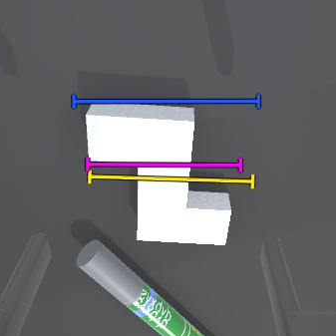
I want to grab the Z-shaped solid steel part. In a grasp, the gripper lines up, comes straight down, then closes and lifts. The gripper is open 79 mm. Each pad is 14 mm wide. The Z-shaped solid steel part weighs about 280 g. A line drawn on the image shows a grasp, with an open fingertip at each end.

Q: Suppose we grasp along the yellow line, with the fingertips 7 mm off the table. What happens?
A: It's held firmly, and lifts cleanly.
